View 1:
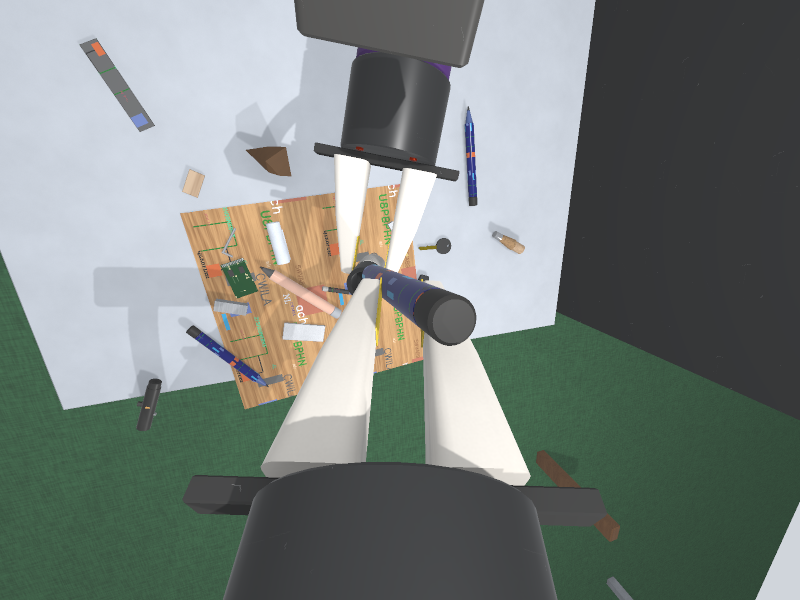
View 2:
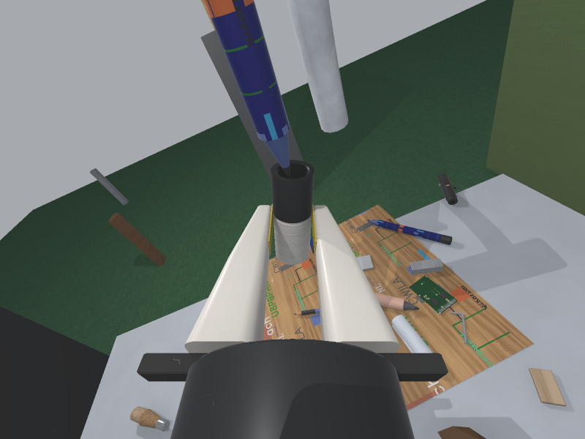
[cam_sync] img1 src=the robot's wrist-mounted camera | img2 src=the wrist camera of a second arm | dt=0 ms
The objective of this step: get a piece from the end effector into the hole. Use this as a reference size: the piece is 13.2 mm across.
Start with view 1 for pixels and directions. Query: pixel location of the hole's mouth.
(363, 283)
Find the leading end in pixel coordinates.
(367, 272)
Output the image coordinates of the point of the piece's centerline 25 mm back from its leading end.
(374, 276)
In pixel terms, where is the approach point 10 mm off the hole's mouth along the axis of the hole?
(361, 287)
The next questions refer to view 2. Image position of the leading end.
(288, 174)
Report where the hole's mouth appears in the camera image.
(292, 169)
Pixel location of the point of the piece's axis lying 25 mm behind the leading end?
(271, 125)
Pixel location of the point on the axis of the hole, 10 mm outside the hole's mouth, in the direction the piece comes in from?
(292, 150)
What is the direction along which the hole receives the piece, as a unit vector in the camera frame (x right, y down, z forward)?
[0.00, 0.77, 0.64]
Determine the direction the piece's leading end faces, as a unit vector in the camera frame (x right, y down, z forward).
[0.25, 0.64, 0.73]
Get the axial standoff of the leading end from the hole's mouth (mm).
2.0
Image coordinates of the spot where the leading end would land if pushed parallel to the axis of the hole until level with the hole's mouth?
(288, 178)
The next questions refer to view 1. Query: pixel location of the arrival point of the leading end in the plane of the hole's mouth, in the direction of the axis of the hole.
(367, 271)
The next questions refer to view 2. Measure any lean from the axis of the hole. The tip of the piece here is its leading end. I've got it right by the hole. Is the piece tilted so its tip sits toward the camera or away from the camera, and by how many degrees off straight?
Tip away from the camera, 9°
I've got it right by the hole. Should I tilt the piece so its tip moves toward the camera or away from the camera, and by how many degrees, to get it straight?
Tip toward the camera, 9°
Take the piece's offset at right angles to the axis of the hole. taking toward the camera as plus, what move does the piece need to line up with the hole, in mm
-8.3 mm
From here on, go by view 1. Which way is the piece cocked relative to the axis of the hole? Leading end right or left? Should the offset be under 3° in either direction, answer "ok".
Left
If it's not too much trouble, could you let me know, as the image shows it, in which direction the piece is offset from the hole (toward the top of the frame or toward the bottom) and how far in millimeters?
Toward the top of the frame, 7.8 mm
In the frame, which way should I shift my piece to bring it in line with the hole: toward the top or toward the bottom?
bottom
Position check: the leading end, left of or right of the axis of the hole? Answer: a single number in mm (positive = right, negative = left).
3.2
